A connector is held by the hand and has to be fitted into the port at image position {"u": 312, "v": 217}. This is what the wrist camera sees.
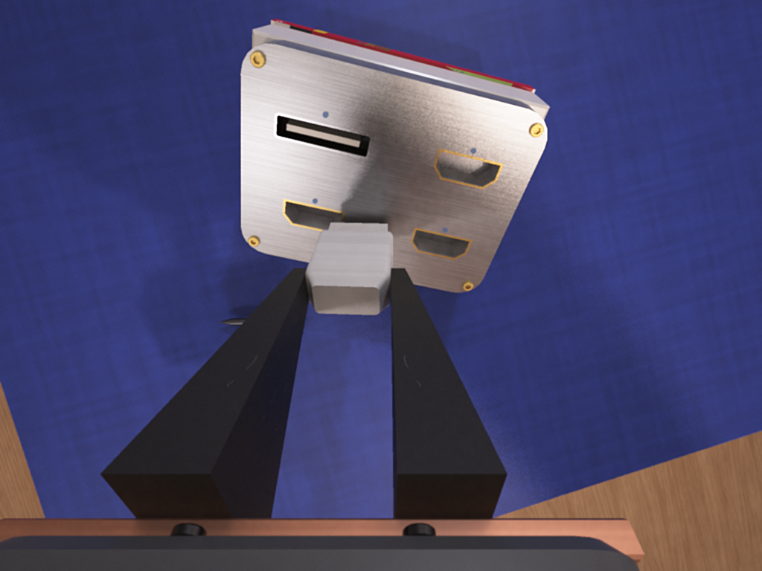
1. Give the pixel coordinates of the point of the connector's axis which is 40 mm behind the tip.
(347, 295)
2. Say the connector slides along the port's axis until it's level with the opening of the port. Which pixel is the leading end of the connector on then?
(360, 228)
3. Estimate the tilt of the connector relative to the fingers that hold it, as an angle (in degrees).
3°
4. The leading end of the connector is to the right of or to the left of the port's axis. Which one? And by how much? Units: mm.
Right, 19.6 mm
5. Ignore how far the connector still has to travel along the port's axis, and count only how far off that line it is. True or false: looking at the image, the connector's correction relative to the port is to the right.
False
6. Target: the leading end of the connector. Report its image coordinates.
(359, 233)
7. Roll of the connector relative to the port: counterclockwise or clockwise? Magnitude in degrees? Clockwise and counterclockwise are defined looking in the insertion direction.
Counterclockwise, 13°
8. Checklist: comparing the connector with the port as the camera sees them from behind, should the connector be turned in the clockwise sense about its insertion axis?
Yes
